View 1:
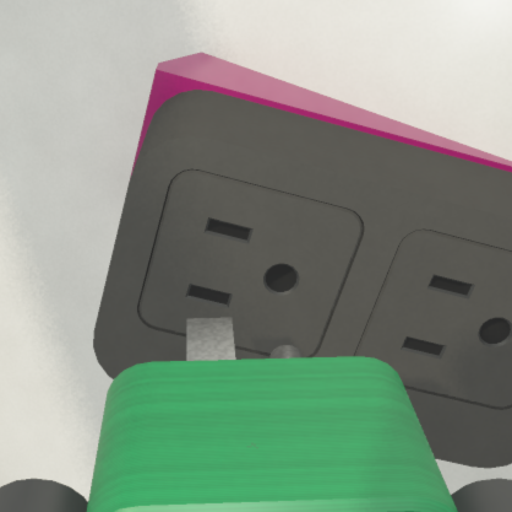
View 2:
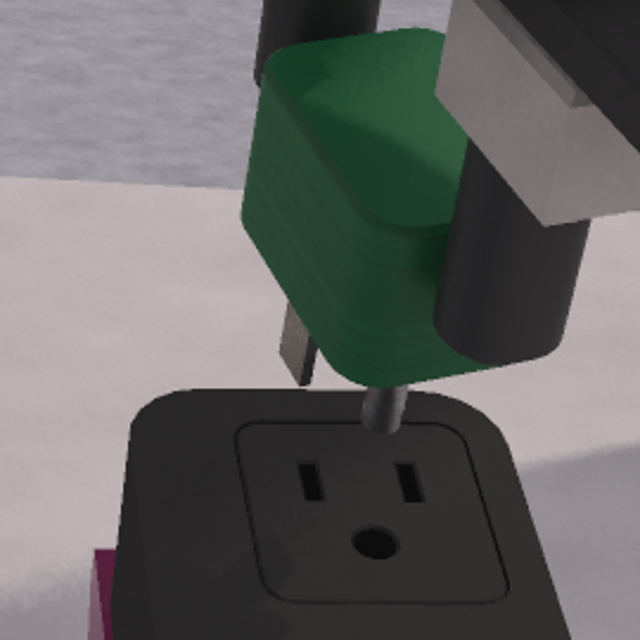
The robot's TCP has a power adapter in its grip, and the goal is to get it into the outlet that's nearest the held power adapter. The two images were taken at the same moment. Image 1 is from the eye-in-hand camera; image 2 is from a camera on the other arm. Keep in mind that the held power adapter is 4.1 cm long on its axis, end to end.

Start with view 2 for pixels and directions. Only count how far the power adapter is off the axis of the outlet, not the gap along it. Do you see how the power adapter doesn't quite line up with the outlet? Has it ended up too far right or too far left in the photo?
It's ended up too far left.

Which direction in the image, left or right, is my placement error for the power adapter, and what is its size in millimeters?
Left, 3.6 mm

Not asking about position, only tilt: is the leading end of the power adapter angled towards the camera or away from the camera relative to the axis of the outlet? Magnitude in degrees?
away, 2°

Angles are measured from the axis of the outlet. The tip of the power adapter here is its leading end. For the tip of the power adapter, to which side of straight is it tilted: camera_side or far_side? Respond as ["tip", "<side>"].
["tip", "far_side"]

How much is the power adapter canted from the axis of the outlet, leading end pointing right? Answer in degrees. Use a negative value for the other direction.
-1

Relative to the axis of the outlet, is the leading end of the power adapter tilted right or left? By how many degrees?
left, 1°

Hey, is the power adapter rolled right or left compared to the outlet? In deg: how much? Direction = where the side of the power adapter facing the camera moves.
right, 15°

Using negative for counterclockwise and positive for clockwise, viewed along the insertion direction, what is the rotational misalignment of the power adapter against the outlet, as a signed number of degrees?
-15°

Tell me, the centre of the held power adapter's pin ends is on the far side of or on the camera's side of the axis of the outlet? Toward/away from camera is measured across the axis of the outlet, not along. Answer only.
camera's side
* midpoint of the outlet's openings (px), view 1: [247, 271]
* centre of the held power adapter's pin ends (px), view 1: [245, 357]
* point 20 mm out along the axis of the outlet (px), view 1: [251, 336]
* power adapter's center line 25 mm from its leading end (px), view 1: [259, 484]
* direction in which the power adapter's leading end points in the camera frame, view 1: [-0.04, -0.40, 0.91]
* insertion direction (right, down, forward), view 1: [0.00, -0.40, 0.92]
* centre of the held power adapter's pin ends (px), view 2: [359, 390]
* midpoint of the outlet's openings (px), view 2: [367, 508]
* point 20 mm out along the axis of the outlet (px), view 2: [390, 388]
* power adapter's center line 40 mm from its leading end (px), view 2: [413, 128]
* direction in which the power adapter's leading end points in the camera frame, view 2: [-0.05, 0.79, 0.62]
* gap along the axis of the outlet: 19.8 mm
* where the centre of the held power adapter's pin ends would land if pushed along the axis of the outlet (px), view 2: [337, 509]
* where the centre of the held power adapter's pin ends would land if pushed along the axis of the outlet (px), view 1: [242, 290]

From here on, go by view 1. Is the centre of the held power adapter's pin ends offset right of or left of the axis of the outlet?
left

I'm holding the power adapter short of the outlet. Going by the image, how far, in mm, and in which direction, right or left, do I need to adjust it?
1.1 mm, right
